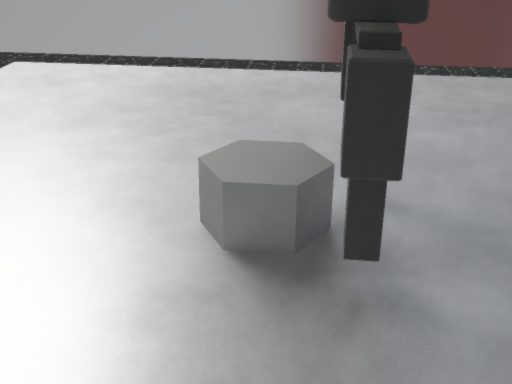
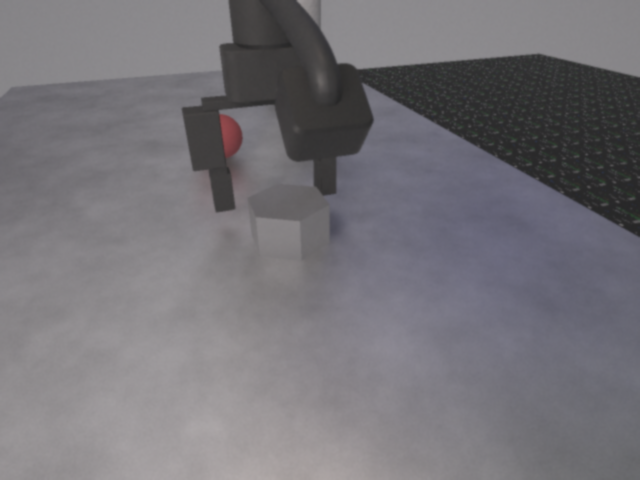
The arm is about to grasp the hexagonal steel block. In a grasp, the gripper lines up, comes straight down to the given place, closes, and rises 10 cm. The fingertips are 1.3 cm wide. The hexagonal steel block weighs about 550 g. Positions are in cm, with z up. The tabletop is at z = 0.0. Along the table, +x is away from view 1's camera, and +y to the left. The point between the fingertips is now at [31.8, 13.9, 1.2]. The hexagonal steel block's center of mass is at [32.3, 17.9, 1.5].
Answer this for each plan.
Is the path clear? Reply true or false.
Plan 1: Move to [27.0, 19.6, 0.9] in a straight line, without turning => false
